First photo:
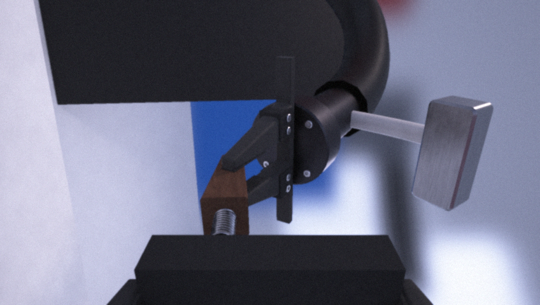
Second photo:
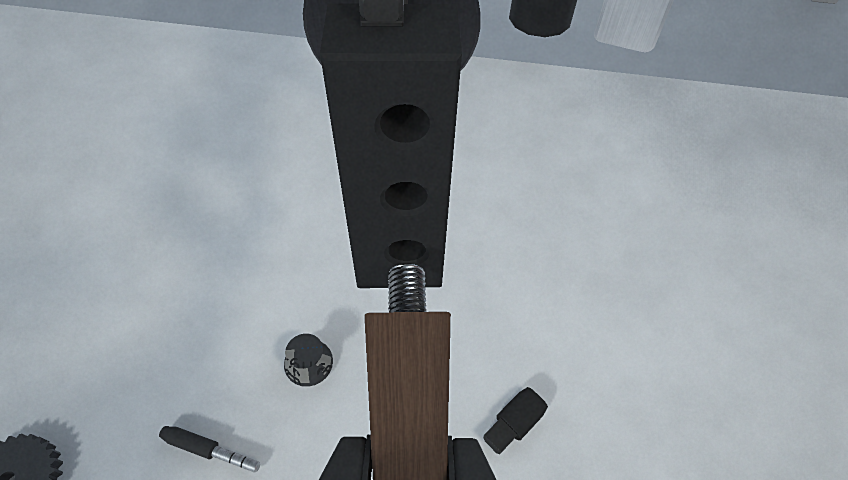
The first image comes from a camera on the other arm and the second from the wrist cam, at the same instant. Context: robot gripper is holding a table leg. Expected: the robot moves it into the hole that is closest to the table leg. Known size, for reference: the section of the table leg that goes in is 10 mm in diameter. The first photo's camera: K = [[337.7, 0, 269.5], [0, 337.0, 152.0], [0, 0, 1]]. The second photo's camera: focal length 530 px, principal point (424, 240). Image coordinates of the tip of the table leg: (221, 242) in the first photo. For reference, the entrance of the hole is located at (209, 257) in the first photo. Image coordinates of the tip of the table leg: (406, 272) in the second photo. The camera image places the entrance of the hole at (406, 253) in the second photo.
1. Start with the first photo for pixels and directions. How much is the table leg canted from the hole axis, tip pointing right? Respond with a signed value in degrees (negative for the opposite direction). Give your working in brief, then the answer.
Tip at (221, 242)
50 mm back along its center line: (230, 180)
If it were straight, that would be at (234, 181)
The difference has a component of 3.4 px left
At about 1.91 px/mm, that's 3.4 / 1.91 = 1.8 mm
Its rear end leans asin(1.8 / 50) = 2° that way, so its tip points right
So: 2
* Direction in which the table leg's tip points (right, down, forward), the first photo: [0.03, 0.41, -0.91]
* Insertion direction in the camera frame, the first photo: [0.00, 0.40, -0.92]
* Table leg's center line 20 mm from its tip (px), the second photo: (407, 341)
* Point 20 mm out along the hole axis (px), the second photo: (407, 316)
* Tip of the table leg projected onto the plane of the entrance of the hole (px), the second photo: (406, 246)
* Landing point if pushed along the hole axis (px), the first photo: (218, 257)
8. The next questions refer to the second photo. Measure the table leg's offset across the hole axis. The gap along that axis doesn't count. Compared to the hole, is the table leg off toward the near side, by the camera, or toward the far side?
Toward the near side, 3.3 mm.
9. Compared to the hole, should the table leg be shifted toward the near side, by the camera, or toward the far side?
Toward the far side, 3.3 mm.
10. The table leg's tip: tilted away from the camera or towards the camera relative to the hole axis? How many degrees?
2° towards
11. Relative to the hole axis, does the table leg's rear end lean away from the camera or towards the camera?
Away
